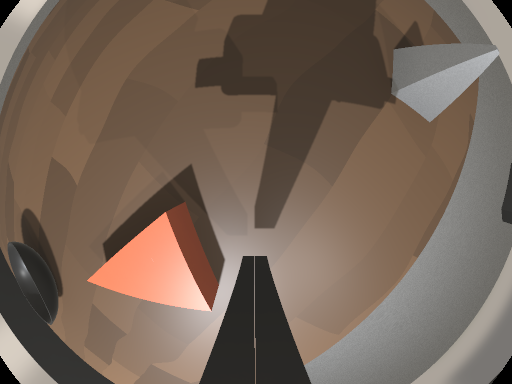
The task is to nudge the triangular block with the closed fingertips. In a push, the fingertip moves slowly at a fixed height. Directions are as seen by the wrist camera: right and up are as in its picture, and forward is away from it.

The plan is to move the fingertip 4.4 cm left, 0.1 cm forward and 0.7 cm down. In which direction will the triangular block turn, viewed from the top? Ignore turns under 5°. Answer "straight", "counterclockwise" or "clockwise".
straight

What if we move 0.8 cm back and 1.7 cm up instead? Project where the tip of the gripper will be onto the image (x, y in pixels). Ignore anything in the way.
(254, 241)

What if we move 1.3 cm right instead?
(277, 265)
